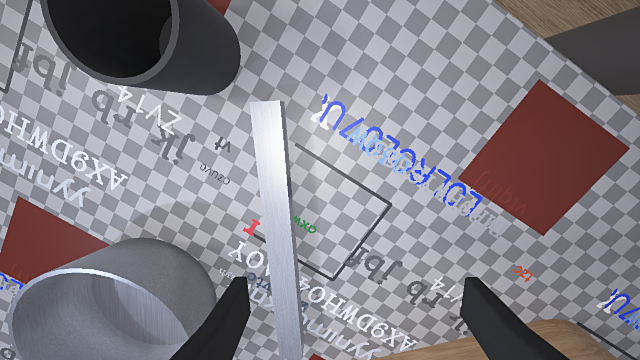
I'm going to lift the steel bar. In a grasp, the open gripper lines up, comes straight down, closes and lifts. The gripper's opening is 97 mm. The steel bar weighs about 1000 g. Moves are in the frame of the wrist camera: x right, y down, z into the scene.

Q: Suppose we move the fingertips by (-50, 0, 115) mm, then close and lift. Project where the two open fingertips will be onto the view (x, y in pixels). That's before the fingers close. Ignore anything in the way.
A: (229, 238) and (335, 237)

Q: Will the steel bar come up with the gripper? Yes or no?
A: Yes
